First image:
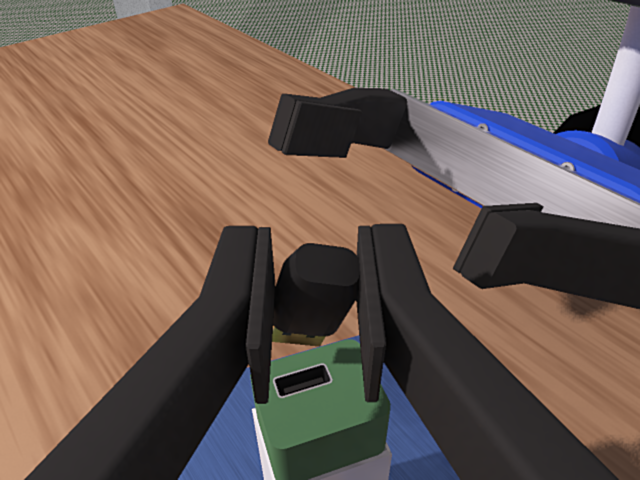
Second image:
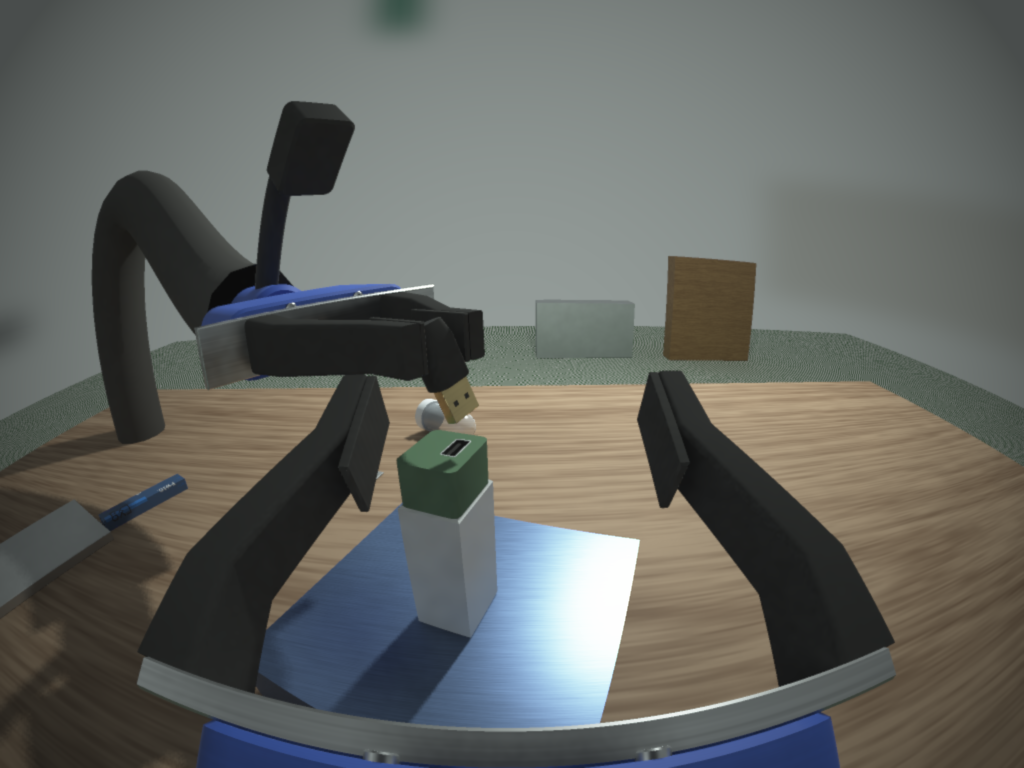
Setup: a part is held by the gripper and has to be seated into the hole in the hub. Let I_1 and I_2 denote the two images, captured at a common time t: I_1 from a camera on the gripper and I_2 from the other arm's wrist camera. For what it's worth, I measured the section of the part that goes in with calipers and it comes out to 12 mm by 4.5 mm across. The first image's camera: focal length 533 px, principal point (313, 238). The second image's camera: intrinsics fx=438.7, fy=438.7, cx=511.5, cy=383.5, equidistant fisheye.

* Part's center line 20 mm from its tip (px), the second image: (439, 360)
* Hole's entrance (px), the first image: (302, 380)

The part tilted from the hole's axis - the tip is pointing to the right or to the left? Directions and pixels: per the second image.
Right

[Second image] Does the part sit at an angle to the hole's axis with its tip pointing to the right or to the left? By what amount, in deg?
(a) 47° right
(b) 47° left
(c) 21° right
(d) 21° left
c
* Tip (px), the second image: (464, 414)
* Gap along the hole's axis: 13 mm
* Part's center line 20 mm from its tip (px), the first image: (312, 296)

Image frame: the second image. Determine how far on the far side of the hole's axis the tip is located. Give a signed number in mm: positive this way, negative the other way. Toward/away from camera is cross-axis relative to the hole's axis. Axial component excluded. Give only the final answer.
-1
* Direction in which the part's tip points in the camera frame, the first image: [-0.21, 0.53, 0.82]
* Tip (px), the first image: (294, 335)
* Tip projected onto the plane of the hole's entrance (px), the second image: (465, 448)
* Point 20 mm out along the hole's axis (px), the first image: (299, 325)
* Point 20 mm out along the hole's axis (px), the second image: (452, 392)
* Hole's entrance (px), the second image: (456, 447)

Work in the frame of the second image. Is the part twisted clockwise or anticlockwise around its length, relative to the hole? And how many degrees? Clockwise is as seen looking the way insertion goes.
Clockwise, 19°

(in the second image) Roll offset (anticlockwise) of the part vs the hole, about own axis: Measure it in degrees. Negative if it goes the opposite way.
-19

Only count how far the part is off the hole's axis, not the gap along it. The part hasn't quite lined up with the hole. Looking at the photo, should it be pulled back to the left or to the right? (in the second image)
It should be pulled back to the left.

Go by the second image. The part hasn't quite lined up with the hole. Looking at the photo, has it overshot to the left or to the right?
It has overshot to the right.
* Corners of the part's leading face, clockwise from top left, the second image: (447, 424), (470, 406), (479, 405), (456, 424)
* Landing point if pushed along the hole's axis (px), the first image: (296, 368)

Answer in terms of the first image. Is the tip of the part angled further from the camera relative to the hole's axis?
Yes

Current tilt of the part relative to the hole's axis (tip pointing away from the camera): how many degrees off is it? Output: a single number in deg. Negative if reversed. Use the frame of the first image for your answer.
+17
